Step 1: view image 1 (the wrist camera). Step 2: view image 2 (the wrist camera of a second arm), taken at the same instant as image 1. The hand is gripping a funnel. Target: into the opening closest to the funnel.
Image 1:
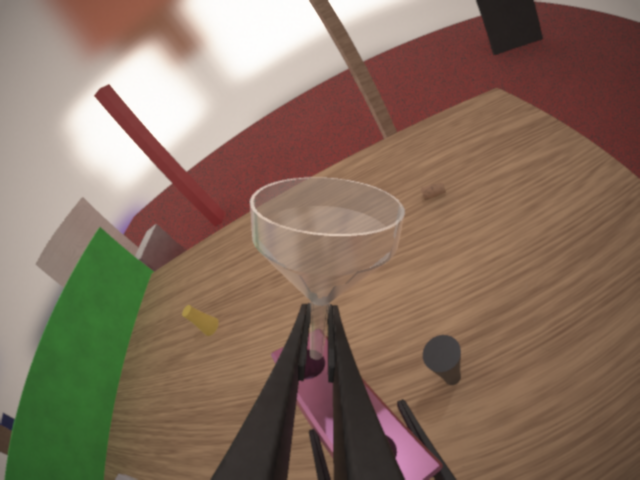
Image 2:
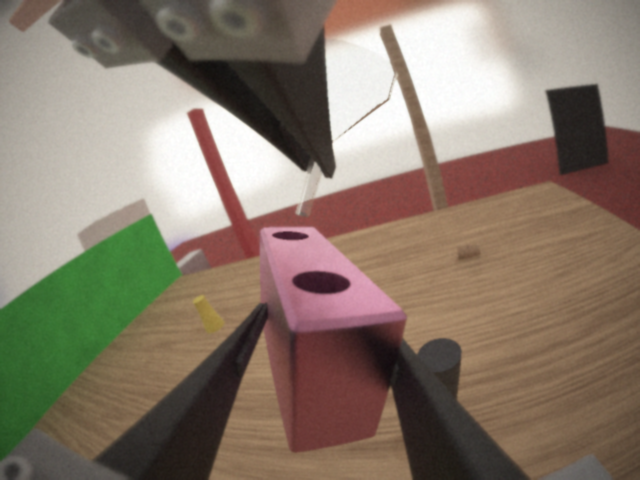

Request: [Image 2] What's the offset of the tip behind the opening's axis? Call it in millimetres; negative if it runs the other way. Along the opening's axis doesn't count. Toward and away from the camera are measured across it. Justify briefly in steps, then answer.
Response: Image 2: tip at (302, 214), opening at (290, 235)
Image 1: tip at (316, 354), opening at (307, 363)
Let g be the gap along the axis, d the offset away from image 2's camera, and s the offset to the right in image 2
s ≈ 4.6 mm
In image 2 it looks 8.4 mm out along the axis: 0.97 g + 0.25 d = 8.4
In image 1 it looks 2.6 mm out along the axis: 0.56 g + 0.83 d + 0.03 s = 2.6
Solving: g = 9.6 mm, d = -3.5 mm
Final answer: -3.5
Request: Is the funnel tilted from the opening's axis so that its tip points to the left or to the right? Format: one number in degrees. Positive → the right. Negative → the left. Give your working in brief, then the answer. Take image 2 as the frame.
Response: Tip at (302, 214)
50 mm back along its center line: (336, 95)
If it were straight, that would be at (310, 90)
The difference has a component of 27.1 px to the right
At about 2.56 px/mm, that's 27.1 / 2.56 = 10.6 mm
Its rear end leans asin(10.6 / 50) = 12° that way, so its tip points to the left
Final answer: -12
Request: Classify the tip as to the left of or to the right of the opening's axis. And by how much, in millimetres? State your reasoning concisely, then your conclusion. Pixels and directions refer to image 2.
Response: Tip at (302, 214), opening at (290, 235)
Gap along the axis ≈ 9.6 mm
Pushed straight in, it lands at (301, 238)
Its miss has a component of 11.0 px to the right
Scale that way ≈ 2.42 px/mm
Offset = 11.0 / 2.42 = 4.5 mm
Final answer: 4.5 mm right
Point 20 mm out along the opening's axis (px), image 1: (297, 336)
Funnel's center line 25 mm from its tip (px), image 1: (319, 309)
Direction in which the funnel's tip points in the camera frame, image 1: [-0.06, 0.87, 0.48]
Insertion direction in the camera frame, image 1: [0.15, 0.83, 0.54]
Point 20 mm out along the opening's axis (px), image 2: (292, 187)
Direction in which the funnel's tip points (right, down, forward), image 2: [-0.27, 0.93, 0.23]
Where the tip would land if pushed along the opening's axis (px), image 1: (319, 366)
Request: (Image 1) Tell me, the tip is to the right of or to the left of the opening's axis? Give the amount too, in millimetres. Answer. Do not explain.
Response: 4.8 mm right
